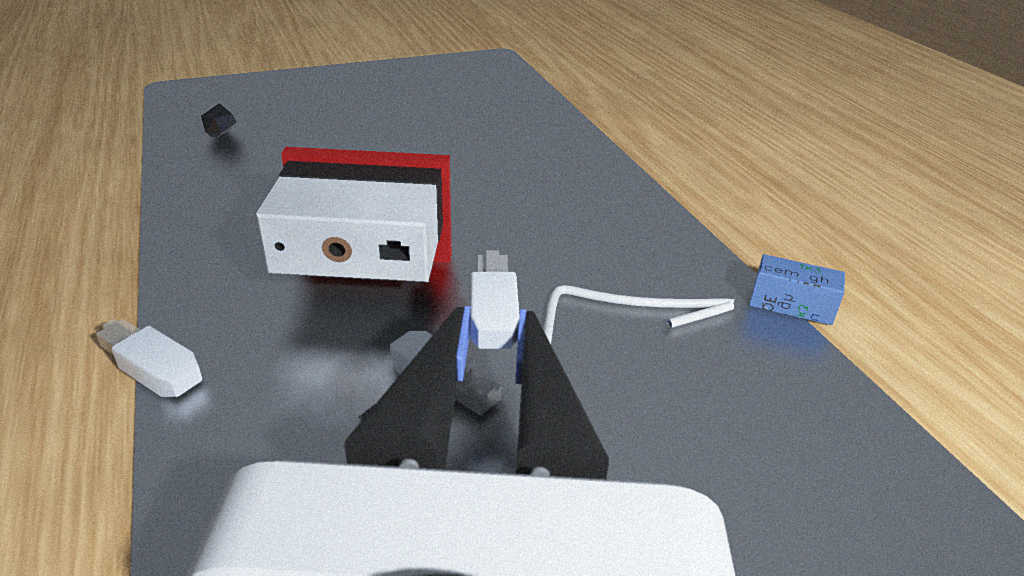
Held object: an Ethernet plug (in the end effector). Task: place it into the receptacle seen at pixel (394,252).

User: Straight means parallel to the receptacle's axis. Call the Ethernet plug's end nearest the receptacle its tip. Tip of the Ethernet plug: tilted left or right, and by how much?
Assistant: Left by 5°
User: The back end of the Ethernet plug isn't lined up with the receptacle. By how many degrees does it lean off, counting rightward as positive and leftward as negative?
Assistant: +5°
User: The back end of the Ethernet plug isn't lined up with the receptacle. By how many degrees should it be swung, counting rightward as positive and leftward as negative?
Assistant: -5°
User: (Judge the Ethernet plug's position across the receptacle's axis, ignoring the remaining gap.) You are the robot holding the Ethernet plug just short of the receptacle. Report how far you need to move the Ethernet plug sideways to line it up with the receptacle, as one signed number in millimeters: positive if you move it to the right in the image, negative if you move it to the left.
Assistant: -38.6 mm
